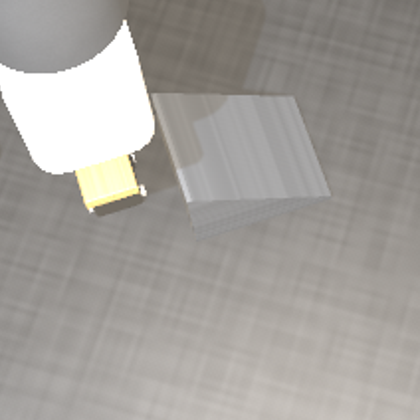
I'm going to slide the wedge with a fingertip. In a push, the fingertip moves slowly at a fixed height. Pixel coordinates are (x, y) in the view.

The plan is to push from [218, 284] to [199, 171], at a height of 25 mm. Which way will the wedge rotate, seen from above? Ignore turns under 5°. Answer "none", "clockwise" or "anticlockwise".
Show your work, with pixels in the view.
In the view, it goes mostly up.
The center of mass is at [224, 161]. Projected to the push's height, it's at [223, 152].
The push's line passes left of the center of mass.
Pushing up, left of the center of mass, turns it clockwise.
Answer: clockwise
